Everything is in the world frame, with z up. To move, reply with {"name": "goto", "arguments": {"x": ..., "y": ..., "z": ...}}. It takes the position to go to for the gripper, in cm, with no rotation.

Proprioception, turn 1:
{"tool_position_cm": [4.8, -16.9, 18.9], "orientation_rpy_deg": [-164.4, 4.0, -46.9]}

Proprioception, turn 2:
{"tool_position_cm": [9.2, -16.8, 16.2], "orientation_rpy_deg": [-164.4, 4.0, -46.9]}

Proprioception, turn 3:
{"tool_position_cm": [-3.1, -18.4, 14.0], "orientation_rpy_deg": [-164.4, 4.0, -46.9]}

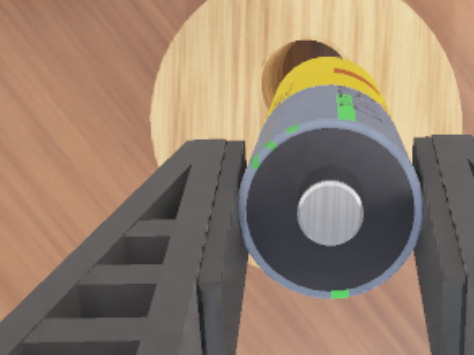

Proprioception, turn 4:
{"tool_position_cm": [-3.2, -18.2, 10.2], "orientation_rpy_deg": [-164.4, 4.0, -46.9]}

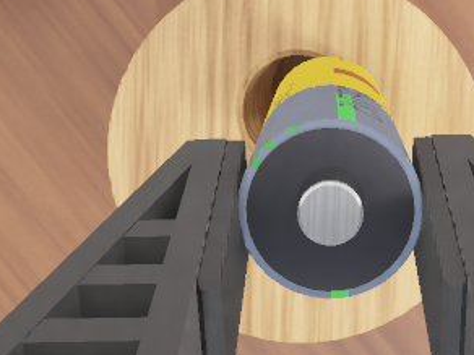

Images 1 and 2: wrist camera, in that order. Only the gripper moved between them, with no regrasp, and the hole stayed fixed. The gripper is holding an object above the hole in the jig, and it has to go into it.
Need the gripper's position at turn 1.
[4.8, -16.9, 18.9]

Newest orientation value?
[-164.4, 4.0, -46.9]

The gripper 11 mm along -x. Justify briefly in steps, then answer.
Now at [-3.2, -18.2, 10.2]
Move by [-1.1, 0.0, 0.0]
x: -3.2 - 1.1 = -4.3
y: -18.2 + 0.0 = -18.2
z: 10.2 + 0.0 = 10.2
Answer: {"name": "goto", "arguments": {"x": -4.3, "y": -18.2, "z": 10.2}}
